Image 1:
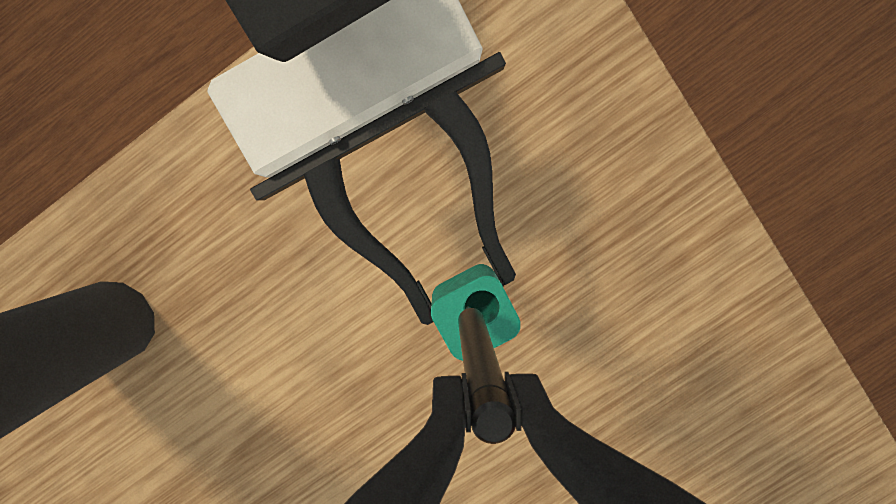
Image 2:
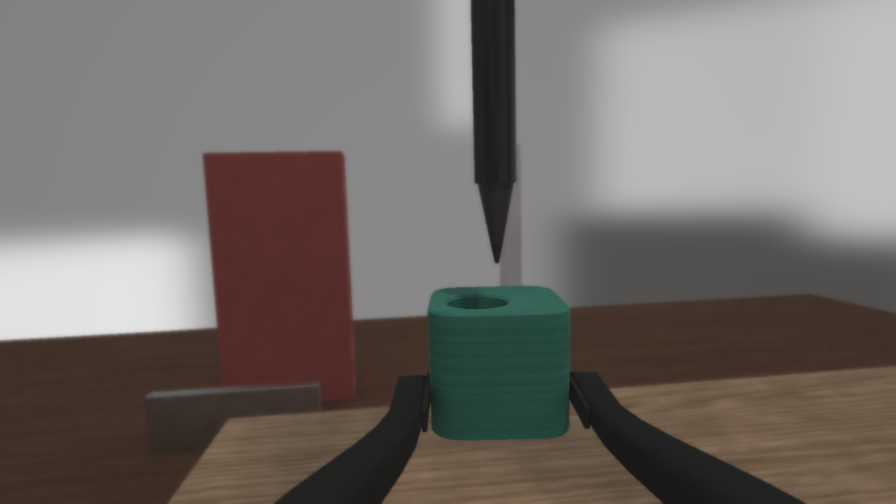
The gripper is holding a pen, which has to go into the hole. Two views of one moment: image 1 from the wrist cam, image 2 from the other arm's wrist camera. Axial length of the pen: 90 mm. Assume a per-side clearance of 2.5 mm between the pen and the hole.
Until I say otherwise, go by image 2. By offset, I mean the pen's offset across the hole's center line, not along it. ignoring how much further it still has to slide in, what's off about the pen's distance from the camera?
it's too close
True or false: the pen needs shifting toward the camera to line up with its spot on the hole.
False
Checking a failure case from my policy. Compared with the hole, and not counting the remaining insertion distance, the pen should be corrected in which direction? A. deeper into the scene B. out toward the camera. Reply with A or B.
A
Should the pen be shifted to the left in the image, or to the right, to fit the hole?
It should be shifted to the left.
